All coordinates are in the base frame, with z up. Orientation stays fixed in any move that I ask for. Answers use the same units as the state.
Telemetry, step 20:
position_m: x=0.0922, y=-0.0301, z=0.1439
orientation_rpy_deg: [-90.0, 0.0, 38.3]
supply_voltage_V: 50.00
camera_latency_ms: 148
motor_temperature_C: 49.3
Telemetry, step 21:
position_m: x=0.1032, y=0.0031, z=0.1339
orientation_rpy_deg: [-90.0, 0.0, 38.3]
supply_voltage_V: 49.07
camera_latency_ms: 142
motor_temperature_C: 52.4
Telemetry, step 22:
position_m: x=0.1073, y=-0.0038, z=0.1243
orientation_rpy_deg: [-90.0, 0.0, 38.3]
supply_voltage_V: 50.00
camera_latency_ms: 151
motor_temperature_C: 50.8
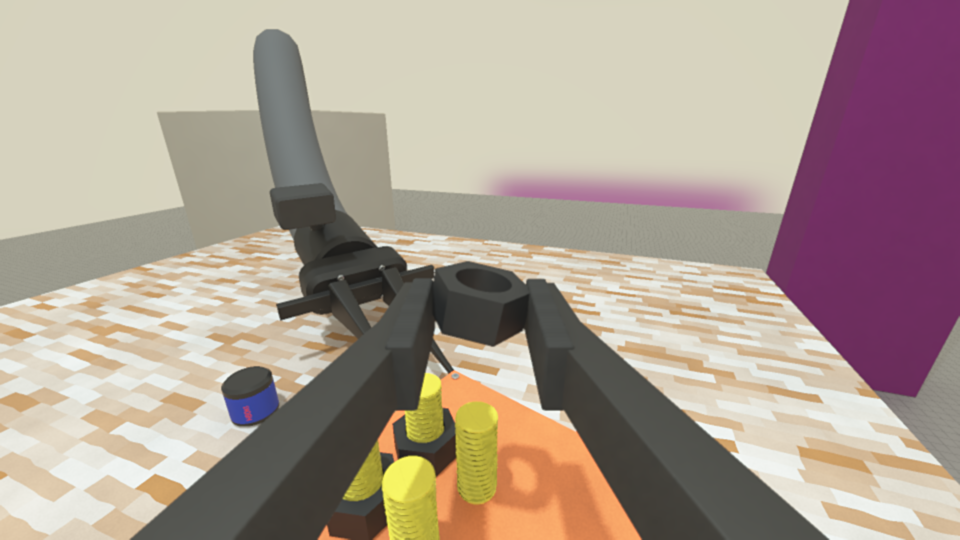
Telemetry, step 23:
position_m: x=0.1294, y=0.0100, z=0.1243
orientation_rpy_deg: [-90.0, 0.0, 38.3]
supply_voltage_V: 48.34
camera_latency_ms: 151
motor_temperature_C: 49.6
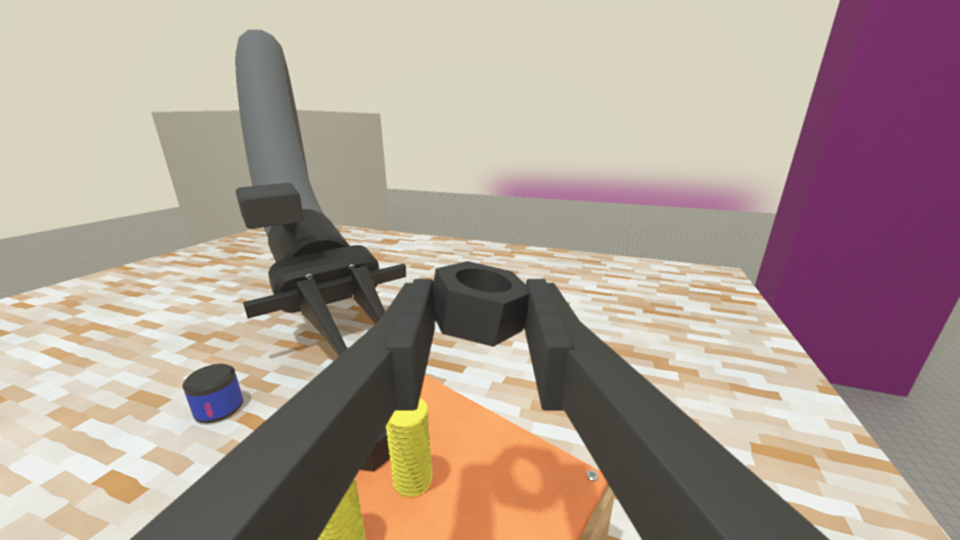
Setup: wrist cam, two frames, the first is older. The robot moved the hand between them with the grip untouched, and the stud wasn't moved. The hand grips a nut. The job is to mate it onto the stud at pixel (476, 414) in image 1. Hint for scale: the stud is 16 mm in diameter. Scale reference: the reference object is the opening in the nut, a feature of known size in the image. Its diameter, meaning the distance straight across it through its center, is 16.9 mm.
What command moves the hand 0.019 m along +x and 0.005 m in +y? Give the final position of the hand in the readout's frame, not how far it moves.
x=0.1484, y=0.0150, z=0.1243
